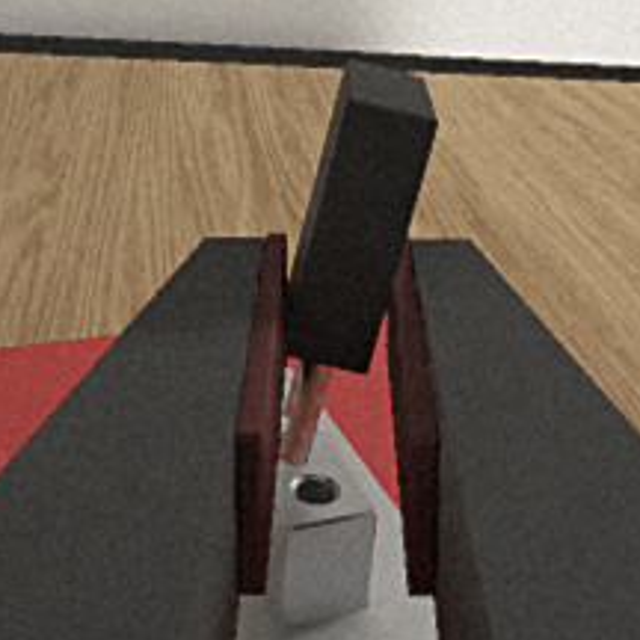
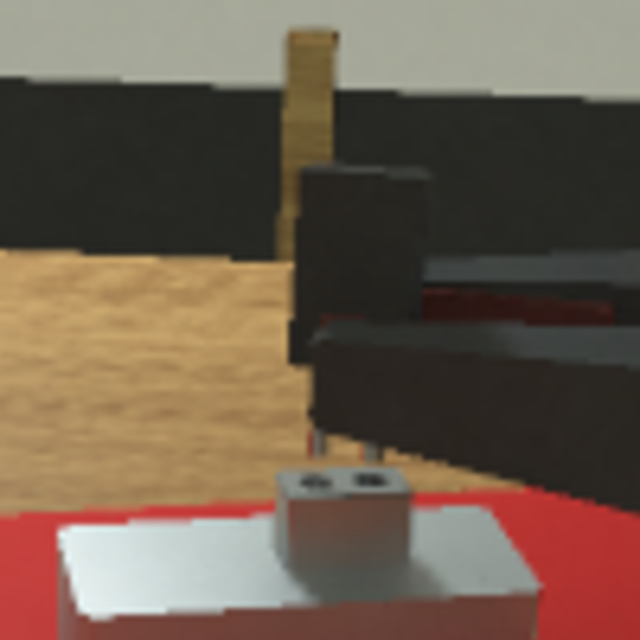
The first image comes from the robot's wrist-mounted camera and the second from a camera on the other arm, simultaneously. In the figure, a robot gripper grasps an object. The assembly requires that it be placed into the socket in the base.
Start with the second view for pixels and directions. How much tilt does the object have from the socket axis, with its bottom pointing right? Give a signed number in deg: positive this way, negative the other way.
-1.5

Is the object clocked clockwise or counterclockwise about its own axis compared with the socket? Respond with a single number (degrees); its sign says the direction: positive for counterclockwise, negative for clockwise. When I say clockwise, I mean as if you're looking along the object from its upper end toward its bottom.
-24.0

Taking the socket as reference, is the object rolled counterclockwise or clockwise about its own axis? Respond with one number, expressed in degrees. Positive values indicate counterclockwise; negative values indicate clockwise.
-24.0

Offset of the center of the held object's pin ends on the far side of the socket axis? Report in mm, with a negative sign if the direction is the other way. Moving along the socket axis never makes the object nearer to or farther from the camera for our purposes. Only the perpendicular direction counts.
-1.0

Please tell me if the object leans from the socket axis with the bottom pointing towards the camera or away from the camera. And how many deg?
9.2° towards

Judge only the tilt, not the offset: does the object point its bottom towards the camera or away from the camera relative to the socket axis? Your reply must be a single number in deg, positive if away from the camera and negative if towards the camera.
-9.2

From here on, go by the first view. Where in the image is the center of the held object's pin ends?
(295,435)

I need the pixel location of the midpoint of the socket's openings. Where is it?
(301,467)

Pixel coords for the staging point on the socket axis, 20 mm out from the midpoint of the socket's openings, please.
(316,299)

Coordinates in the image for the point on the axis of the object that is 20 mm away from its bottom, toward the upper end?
(339,270)

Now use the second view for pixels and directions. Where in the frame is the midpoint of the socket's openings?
(344,480)

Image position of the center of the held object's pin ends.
(345,458)

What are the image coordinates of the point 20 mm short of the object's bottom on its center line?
(355,319)

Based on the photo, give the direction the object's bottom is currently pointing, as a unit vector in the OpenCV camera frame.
[-0.05, 0.96, 0.29]

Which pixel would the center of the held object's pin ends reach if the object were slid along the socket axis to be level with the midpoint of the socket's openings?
(344,483)

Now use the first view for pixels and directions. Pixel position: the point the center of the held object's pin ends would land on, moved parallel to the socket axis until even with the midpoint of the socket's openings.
(292,467)
